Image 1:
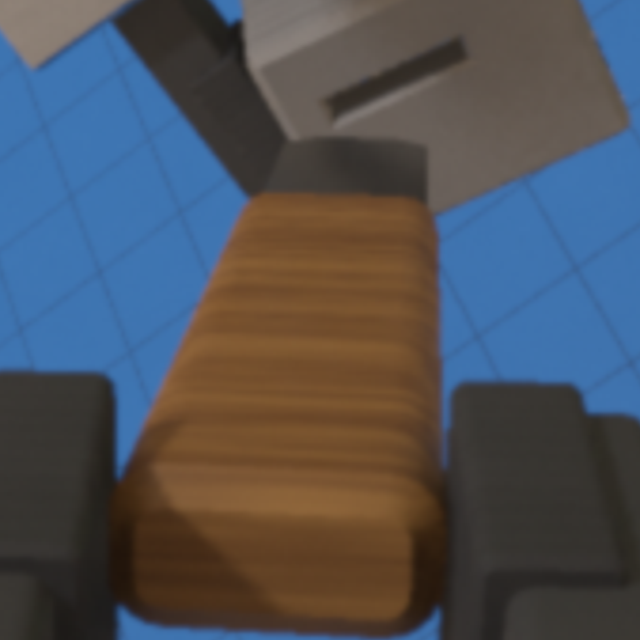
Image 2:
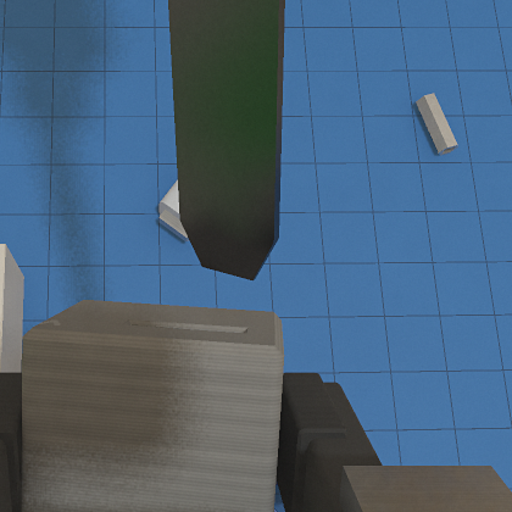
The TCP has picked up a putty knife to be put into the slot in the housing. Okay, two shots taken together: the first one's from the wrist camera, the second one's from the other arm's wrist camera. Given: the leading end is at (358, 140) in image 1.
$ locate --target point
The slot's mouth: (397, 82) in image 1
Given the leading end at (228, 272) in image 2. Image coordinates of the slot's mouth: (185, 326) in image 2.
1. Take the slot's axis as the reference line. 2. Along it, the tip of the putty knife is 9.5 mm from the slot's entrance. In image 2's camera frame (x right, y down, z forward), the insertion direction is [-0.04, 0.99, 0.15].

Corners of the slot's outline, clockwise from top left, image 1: (324, 102), (459, 39), (470, 61), (335, 123)
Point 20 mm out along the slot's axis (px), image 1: (415, 159)
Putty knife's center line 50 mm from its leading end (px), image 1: (342, 217)
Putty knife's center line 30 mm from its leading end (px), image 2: (225, 89)
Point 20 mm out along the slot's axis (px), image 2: (190, 207)
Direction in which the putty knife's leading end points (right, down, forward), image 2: [0.07, 0.87, 0.49]
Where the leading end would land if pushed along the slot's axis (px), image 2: (225, 328)
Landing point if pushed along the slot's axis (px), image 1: (350, 104)

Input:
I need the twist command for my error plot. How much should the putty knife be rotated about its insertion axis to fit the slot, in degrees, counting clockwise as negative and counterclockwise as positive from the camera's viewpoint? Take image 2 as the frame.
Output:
28°

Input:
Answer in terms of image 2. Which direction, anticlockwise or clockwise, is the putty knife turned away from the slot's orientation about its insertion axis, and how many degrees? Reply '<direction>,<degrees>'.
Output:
clockwise,28

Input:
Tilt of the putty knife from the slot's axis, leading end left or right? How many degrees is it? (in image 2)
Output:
Right, 4 degrees

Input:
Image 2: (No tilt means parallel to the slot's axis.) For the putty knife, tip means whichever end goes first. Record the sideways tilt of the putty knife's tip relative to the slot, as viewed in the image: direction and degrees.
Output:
Right, 4°

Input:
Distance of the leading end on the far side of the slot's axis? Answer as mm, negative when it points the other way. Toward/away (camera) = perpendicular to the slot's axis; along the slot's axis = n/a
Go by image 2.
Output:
0

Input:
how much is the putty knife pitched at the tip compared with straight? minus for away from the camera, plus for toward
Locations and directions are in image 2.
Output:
-22°

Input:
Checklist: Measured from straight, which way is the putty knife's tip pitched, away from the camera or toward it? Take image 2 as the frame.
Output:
The tip is pitched 22° away from the camera.

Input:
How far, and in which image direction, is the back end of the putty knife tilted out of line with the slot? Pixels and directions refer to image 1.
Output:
3° to the left

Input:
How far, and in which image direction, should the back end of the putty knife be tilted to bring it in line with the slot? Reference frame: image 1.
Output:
3° to the right
